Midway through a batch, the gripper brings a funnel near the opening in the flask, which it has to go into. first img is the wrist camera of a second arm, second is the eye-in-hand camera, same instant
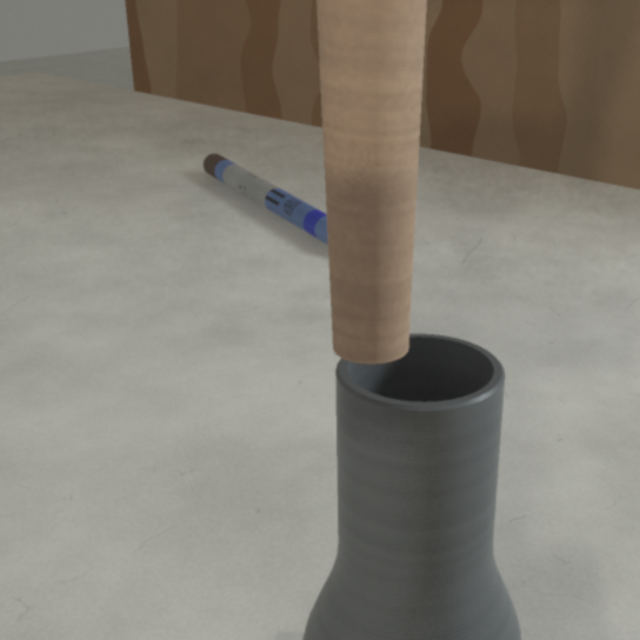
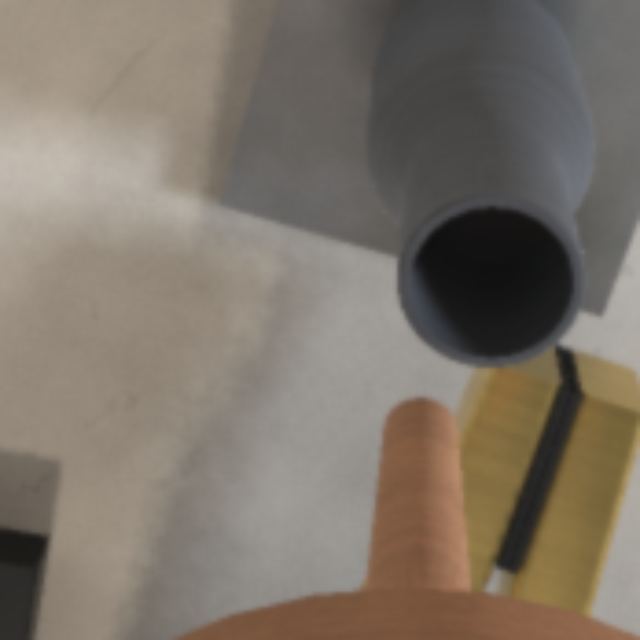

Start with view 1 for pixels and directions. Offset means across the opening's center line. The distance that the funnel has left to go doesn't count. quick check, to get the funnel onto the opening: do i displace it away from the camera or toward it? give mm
away from the camera, 14 mm
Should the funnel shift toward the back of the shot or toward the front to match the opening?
Toward the back
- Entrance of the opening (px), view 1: (421, 367)
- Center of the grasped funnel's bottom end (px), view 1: (370, 347)
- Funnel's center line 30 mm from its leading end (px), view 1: (371, 55)
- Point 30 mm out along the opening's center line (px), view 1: (428, 126)
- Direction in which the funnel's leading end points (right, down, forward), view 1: [-0.09, 0.90, 0.43]
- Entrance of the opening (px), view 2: (491, 283)
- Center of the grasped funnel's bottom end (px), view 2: (420, 431)
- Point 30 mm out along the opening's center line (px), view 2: (503, 415)
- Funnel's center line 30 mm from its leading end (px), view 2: (417, 598)
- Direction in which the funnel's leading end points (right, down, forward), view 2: [0.01, -0.29, 0.96]
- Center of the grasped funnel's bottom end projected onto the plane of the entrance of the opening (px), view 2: (420, 389)
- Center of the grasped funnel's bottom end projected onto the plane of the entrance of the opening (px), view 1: (370, 423)
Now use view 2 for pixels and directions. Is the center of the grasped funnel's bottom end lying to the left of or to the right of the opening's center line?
Left
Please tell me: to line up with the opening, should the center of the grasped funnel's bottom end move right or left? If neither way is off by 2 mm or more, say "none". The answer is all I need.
Right
